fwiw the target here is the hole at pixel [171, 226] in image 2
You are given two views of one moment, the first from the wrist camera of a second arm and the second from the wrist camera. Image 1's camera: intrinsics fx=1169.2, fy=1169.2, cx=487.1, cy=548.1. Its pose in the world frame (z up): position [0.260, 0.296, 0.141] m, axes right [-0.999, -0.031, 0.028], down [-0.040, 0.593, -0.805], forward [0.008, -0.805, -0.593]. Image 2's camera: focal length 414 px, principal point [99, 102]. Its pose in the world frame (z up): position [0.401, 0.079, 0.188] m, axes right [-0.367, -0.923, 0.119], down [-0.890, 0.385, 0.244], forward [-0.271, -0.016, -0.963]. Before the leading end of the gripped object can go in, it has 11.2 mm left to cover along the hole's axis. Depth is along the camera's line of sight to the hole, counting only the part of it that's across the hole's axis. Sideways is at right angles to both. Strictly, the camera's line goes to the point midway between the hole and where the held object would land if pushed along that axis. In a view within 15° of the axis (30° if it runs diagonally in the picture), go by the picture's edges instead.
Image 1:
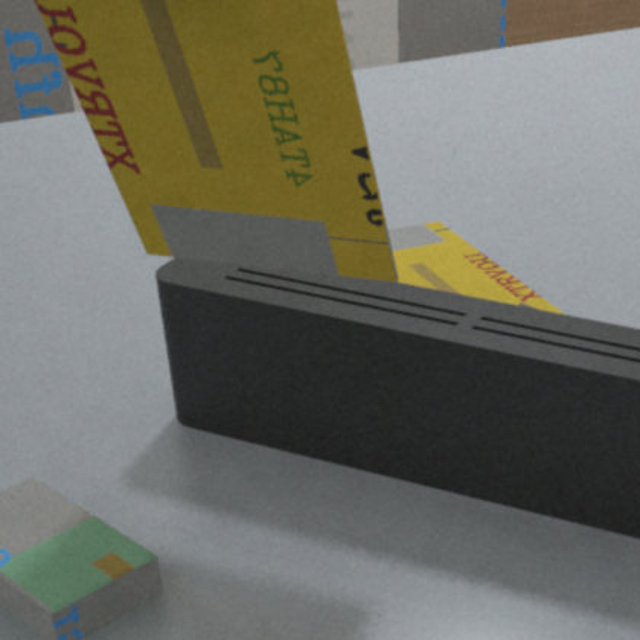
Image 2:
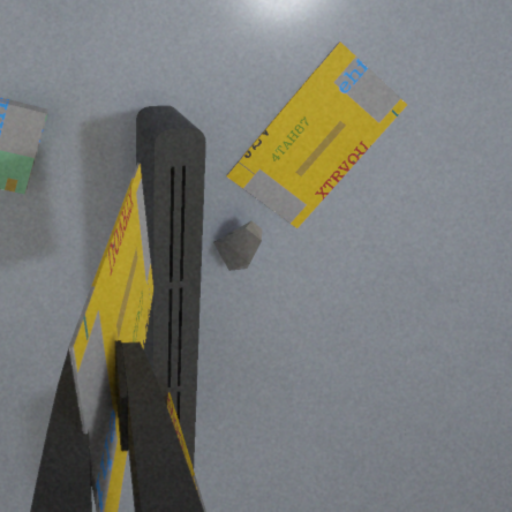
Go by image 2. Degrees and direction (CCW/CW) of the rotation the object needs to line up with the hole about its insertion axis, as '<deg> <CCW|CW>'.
5.6 CW

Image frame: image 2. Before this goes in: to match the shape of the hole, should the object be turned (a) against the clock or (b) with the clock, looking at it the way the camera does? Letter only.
b

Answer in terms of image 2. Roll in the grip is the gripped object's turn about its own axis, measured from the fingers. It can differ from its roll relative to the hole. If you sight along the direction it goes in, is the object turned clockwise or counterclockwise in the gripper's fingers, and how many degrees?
Counterclockwise, 5.6 degrees

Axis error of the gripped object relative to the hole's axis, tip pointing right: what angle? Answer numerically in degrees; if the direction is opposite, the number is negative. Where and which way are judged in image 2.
+18.3

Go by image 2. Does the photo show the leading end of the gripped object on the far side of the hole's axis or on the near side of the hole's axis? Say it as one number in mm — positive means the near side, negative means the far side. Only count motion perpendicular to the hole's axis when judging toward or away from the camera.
+12.2

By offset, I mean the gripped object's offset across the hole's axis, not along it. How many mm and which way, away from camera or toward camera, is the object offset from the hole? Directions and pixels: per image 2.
12.2 mm toward the camera.

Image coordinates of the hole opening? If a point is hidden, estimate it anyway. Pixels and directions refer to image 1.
[338, 299]

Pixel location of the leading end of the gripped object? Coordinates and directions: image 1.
[269, 267]

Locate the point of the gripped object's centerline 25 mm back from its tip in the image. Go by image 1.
[233, 160]

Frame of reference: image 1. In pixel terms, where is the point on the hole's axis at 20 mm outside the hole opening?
[333, 207]

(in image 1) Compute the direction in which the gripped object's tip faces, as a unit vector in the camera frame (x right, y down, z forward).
[0.11, 0.57, 0.81]

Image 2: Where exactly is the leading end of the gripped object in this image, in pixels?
[145, 228]

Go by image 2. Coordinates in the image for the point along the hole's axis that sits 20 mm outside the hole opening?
[187, 255]

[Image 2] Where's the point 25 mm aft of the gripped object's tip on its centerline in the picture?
[136, 268]

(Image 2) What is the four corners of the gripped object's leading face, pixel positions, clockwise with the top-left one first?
[137, 166], [140, 166], [153, 285], [151, 285]

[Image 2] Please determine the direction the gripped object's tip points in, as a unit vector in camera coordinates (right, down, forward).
[0.23, -0.24, 0.94]

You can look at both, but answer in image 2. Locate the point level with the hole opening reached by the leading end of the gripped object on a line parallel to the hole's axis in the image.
[139, 213]

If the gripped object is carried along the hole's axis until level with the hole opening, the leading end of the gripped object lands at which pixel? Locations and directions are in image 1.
[274, 319]

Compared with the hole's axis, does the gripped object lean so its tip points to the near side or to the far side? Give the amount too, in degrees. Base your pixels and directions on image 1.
17.3° to the far side
